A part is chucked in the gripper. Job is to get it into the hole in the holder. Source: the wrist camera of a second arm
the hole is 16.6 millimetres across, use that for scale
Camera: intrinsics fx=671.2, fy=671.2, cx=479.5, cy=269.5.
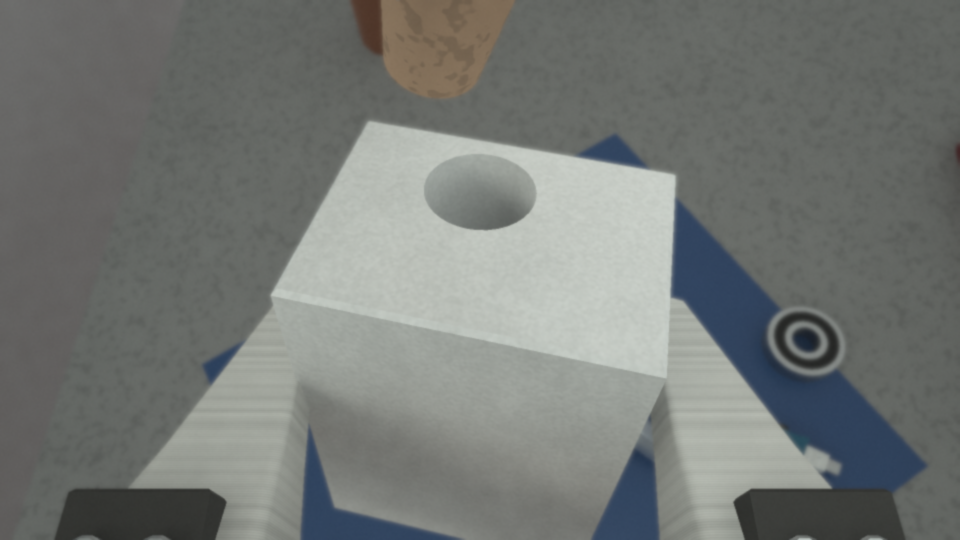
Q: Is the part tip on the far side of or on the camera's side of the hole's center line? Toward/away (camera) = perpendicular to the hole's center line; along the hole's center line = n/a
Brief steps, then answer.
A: Tip at x=432, y=60, hole at x=480, y=190
Gap along the axis ≈ 18.4 mm
Pushed straight in, it lands at x=433, y=169
Its miss has a component of 18.9 px away from the camera
Scale that way ≈ 4.48 px/mm
Offset = 18.9 / 4.48 = 4.2 mm
So: far side
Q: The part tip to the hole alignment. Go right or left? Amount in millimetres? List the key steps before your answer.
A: Tip at x=432, y=60, hole at x=480, y=190
Gap along the axis ≈ 18.4 mm
Pushed straight in, it lands at x=433, y=169
Its miss has a component of 46.9 px left
Scale that way ≈ 6.75 px/mm
Offset = 46.9 / 6.75 = 6.9 mm
So: right, 6.9 mm
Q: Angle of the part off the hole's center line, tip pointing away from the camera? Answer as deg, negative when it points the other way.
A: 13
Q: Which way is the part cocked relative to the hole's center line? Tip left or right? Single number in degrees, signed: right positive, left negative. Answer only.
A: -10
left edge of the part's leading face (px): x=383, y=52
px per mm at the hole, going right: 6.8
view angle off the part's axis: 45°
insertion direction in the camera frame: [-0.04, 0.66, 0.75]
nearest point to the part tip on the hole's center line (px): x=486, y=80
